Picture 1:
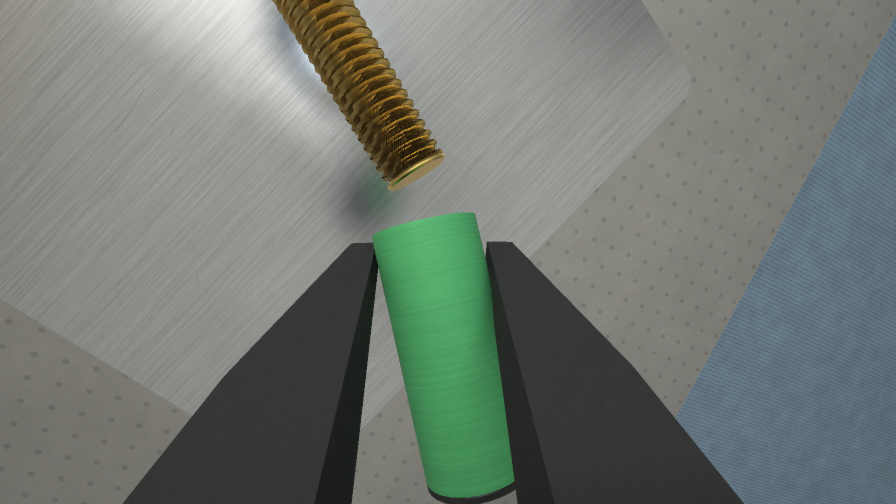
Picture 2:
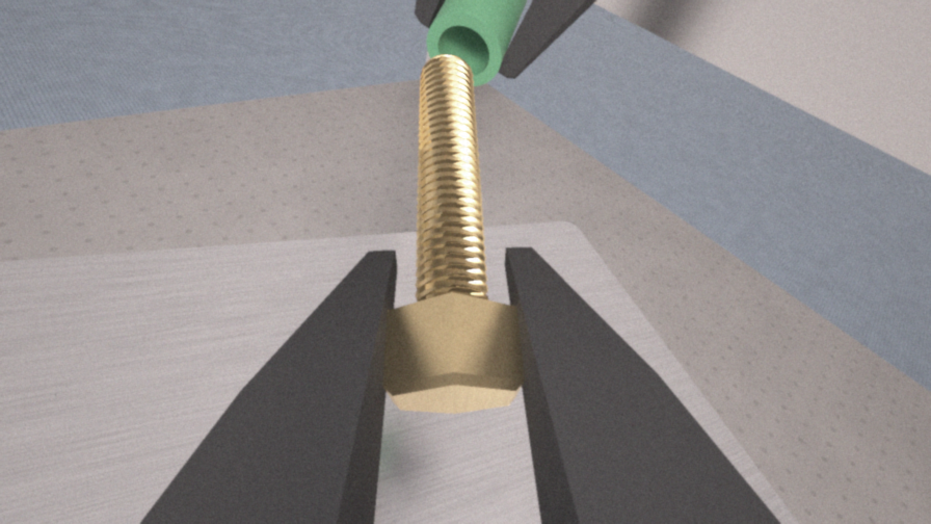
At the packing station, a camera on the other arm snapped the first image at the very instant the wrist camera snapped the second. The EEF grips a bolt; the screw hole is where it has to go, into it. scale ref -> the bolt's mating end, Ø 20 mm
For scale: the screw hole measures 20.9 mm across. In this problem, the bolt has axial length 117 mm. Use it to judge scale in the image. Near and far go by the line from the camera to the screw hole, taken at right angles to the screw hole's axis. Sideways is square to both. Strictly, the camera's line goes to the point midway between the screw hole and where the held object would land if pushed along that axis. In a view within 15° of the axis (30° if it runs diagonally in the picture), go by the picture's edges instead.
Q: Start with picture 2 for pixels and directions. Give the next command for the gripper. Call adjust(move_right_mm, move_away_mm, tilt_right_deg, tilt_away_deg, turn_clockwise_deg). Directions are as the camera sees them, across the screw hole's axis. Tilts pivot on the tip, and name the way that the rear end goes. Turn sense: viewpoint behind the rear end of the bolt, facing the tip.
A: adjust(1.6, -1.2, -17, 8, 0)
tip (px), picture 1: (418, 174)
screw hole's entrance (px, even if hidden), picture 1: (423, 226)
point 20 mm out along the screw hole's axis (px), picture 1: (408, 159)
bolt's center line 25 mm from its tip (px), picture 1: (372, 99)
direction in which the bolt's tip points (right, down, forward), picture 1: [0.52, 0.85, 0.06]
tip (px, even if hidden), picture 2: (446, 77)
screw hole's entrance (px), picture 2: (463, 52)
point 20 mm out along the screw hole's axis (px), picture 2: (447, 85)
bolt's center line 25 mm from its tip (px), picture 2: (447, 124)
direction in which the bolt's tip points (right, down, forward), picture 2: [-0.05, -0.87, 0.49]
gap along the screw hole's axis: 15.3 mm
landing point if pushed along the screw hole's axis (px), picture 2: (458, 52)
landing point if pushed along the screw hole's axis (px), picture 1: (429, 225)
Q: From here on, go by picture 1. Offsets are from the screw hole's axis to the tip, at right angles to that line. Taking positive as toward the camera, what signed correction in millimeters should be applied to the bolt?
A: +0.9 mm
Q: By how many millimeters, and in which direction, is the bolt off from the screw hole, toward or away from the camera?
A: 0.9 mm away from the camera
